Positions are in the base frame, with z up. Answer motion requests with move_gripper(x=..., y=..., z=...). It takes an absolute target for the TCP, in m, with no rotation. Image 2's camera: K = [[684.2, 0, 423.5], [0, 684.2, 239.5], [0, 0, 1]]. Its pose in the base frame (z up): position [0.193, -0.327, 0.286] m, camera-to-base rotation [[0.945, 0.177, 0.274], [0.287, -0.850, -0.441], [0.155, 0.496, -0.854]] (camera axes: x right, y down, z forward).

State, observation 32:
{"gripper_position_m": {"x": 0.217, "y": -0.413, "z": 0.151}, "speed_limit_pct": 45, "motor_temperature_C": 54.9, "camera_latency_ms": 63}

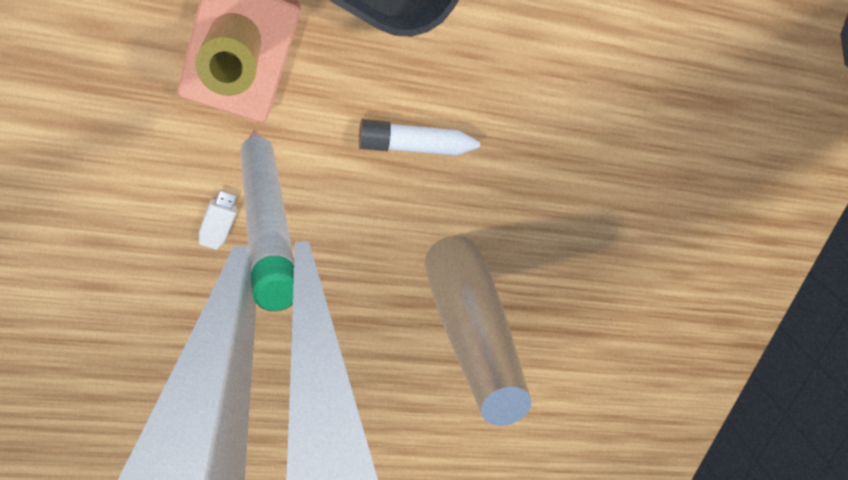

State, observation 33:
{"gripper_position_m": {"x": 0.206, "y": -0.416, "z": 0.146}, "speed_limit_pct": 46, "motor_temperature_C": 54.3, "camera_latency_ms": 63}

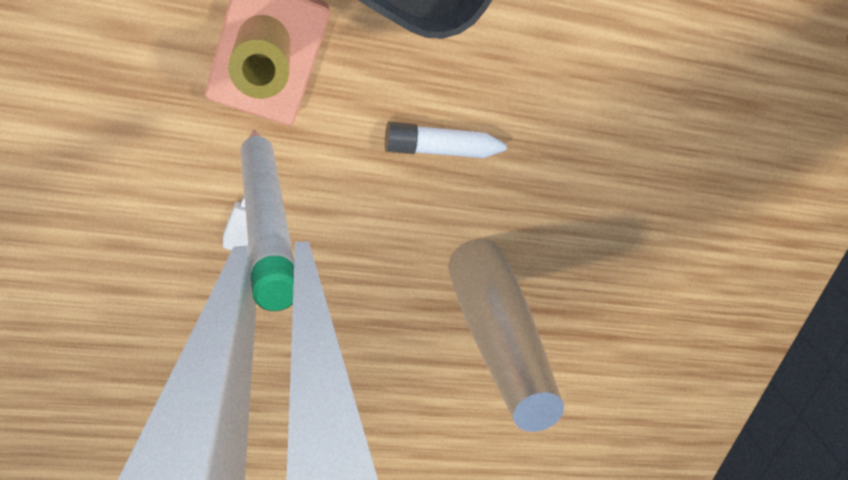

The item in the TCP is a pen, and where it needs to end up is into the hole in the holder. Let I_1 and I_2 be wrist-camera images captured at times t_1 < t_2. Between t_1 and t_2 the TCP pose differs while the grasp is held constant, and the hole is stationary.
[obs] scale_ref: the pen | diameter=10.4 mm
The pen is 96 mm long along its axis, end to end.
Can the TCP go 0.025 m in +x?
move_gripper(x=0.231, y=-0.416, z=0.146)
